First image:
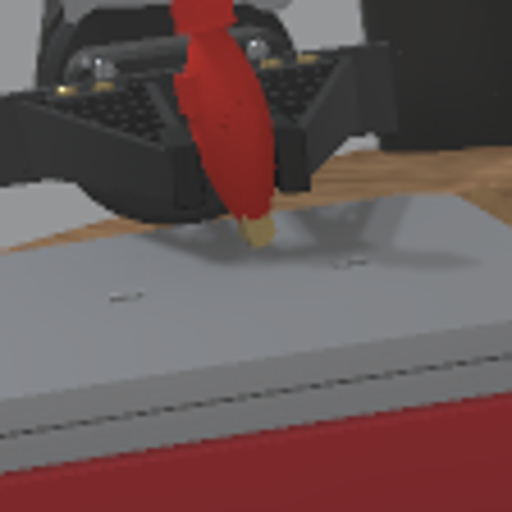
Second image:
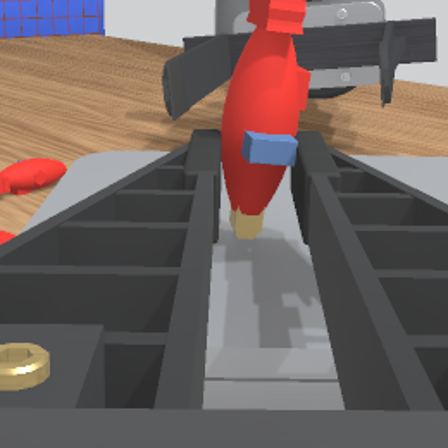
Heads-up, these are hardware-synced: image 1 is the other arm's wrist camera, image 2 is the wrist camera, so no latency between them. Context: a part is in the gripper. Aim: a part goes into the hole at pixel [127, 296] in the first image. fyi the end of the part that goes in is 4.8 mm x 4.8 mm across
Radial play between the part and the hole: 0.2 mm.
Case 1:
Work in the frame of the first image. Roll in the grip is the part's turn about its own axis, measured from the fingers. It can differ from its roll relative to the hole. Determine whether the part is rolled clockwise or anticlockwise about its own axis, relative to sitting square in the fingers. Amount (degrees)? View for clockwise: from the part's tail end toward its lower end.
Unclear from this view: probably between 21° clockwise and 36° anticlockwise. A closer look or another angle would help.

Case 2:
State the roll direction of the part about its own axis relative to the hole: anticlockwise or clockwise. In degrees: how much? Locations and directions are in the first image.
Hard to tell from this view: somewhere between 12° clockwise and 45° anticlockwise. I'd look again from closer, or from another side.

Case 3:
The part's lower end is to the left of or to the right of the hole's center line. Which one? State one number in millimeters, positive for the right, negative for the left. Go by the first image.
22

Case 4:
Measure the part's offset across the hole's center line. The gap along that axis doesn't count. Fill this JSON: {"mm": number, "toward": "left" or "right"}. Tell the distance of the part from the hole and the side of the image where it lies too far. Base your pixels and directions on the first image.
{"mm": 22, "toward": "right"}

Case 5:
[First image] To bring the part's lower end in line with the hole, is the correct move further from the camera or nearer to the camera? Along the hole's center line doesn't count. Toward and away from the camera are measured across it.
Nearer

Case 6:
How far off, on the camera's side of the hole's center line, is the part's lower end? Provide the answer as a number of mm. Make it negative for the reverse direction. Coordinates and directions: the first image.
-21

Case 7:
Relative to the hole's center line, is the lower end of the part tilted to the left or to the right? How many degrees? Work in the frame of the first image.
Right, 6°

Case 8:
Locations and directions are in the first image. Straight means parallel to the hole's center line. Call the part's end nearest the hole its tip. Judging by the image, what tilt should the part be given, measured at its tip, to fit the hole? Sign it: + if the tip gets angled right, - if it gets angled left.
-6°
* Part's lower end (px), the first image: (260, 245)
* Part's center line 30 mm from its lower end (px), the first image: (216, 67)
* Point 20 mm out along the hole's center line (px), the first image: (108, 167)
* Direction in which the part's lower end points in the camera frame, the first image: [0.23, 0.92, 0.31]
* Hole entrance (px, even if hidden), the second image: (358, 214)
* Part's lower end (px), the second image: (243, 236)
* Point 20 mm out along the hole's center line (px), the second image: (364, 114)
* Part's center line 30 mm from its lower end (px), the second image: (267, 66)
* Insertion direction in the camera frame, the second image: [-0.03, 0.96, 0.27]
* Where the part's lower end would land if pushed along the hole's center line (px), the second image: (243, 243)
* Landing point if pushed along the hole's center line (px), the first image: (261, 253)
